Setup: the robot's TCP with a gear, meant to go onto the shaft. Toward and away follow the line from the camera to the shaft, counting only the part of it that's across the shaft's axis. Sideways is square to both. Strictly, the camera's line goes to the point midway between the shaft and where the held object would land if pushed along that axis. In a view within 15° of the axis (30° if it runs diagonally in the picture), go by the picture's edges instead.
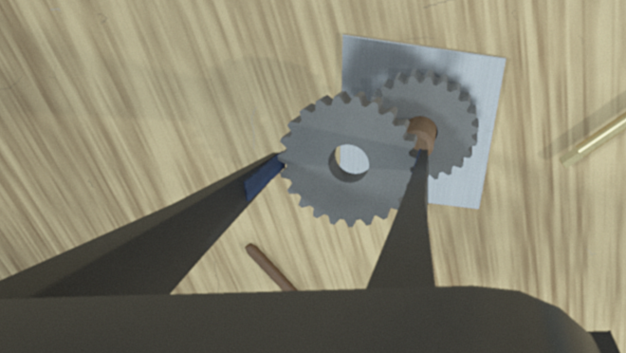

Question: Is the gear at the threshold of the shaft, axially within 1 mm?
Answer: no

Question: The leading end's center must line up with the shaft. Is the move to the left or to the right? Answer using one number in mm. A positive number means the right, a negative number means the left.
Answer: 22

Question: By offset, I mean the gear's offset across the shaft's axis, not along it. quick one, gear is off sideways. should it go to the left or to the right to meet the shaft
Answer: to the right

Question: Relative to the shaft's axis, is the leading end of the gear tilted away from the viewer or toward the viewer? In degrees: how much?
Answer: away, 11 deg
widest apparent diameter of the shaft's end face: 23 px
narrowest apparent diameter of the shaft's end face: 20 px
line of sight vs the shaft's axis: 29 deg
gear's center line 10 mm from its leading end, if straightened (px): (348, 168)
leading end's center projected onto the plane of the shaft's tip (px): (361, 142)
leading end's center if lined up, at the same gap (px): (413, 160)
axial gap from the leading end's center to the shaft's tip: 11 mm
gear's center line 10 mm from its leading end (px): (348, 163)
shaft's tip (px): (416, 147)
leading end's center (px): (354, 155)
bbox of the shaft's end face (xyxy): [405, 136, 428, 157]
